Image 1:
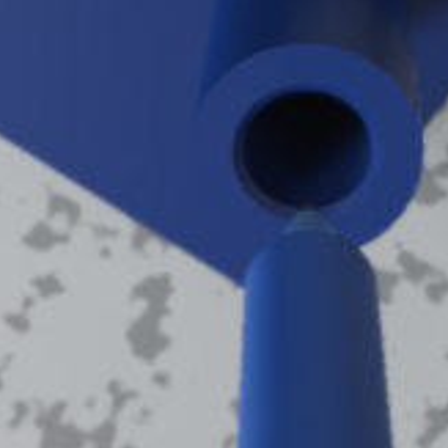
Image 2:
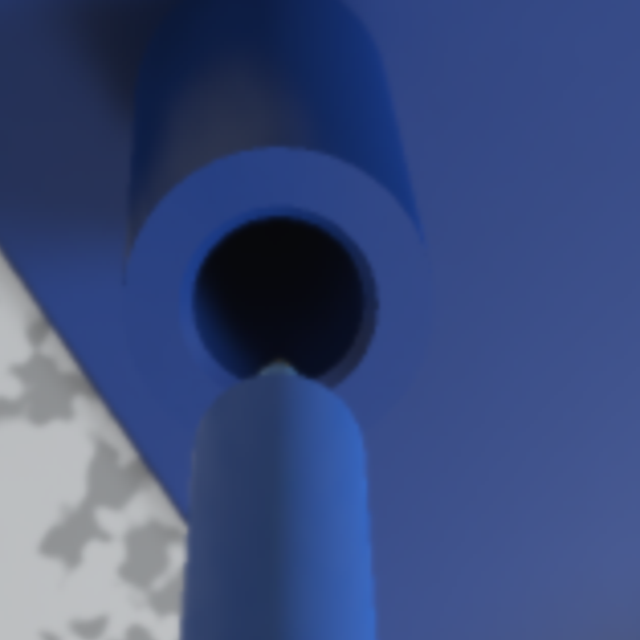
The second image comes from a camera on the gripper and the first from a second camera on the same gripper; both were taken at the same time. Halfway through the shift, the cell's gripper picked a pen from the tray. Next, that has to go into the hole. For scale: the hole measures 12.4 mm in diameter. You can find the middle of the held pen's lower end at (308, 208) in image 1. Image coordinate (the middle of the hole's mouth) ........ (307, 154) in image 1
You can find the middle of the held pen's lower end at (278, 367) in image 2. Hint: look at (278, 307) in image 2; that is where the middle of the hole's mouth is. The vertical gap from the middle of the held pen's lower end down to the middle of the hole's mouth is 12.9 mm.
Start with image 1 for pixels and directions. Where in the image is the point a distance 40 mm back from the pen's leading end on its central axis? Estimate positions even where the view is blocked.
(314, 433)
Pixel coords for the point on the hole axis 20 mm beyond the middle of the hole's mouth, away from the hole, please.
(304, 243)
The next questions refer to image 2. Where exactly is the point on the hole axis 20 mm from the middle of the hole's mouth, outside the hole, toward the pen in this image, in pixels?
(286, 402)
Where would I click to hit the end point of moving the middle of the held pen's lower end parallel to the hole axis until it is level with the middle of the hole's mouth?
(274, 307)
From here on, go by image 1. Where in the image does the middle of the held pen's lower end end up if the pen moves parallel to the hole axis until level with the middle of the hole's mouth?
(310, 153)
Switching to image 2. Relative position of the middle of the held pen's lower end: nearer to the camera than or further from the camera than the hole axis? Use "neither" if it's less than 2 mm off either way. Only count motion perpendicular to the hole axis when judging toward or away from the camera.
neither
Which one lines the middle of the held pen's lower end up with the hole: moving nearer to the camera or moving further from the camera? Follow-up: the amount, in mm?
0.0 mm
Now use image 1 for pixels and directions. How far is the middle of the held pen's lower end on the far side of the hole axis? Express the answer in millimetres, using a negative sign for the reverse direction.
-0.1
